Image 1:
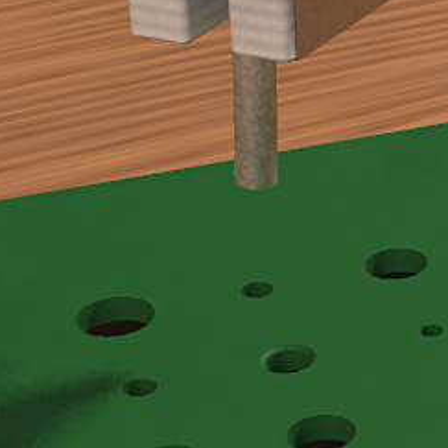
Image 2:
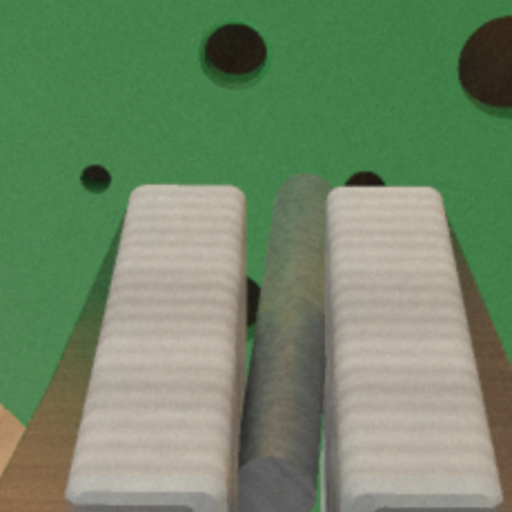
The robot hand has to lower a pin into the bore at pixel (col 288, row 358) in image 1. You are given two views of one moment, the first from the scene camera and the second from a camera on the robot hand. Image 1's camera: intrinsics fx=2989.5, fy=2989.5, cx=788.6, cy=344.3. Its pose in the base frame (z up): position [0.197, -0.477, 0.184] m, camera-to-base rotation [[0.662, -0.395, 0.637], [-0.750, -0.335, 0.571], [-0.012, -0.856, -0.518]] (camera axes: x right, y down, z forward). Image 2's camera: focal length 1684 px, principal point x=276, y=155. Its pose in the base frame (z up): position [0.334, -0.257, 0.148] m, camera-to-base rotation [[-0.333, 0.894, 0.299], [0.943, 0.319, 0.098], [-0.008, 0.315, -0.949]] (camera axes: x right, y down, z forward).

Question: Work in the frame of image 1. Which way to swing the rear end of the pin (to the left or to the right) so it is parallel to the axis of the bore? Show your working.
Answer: Tip at x=256, y=180
10 mm back along its center line: x=255, y=96
If it were straight, that would be at x=246, y=97
The difference has a component of 8.7 px to the right
At about 9.47 px/mm, that's 8.7 / 9.47 = 0.9 mm
Its rear end leans asin(0.9 / 10) = 5° that way, so its tip points to the left
Final answer: left
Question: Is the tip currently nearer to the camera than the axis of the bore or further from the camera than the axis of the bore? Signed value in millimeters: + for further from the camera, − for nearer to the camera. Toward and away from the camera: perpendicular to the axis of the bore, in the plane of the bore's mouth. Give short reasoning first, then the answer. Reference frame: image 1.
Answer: Image 1: tip at x=256, y=180, bore at x=288, y=358
Image 2: tip at x=306, y=202, bore at x=235, y=54
Let g be the gap along the axis, d the offset away from image 1's camera, and s the offset to the right in image 1
s ≈ -1.2 mm
In image 1 it looks 19.7 mm out along the axis: 0.86 g + 0.51 d = 19.7
In image 2 it looks 6.5 mm across the axis (right is positive): 0.65 d - 0.76 s = 6.5
Solving: g = 17.8 mm, d = 8.6 mm
Final answer: +8.6
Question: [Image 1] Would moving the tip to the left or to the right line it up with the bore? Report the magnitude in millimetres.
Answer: right, 1.2 mm
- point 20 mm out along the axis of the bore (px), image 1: x=269, y=197
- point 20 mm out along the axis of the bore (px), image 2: x=227, y=126
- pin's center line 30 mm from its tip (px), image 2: x=281, y=418
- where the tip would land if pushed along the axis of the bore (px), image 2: x=304, y=130
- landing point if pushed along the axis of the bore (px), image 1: x=272, y=320
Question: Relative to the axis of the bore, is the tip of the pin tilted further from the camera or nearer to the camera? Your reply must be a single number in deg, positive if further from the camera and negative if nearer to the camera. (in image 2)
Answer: -5
